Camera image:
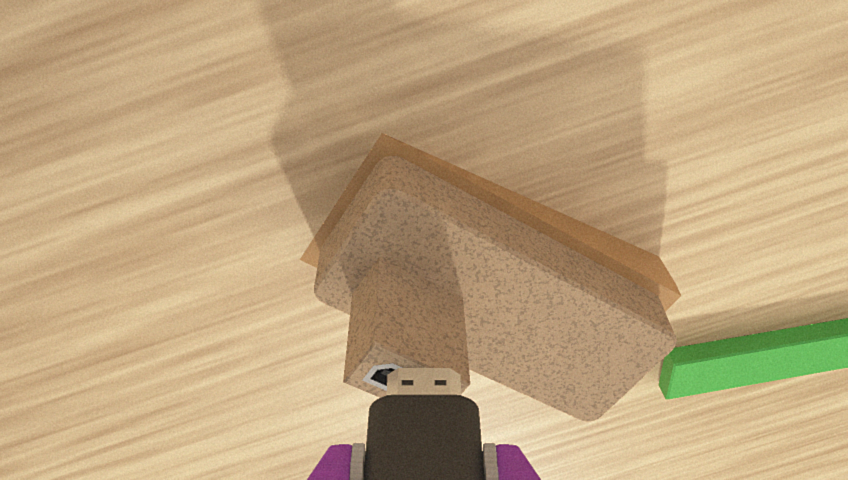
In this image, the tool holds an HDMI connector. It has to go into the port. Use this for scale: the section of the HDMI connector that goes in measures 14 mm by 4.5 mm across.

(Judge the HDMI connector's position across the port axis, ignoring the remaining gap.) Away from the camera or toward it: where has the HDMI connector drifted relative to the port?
Toward it

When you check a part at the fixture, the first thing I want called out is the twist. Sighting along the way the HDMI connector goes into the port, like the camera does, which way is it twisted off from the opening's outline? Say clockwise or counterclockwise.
counterclockwise

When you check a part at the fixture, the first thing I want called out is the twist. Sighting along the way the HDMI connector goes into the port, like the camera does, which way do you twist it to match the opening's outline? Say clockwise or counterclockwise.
clockwise

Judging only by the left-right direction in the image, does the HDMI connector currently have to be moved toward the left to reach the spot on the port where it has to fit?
Yes
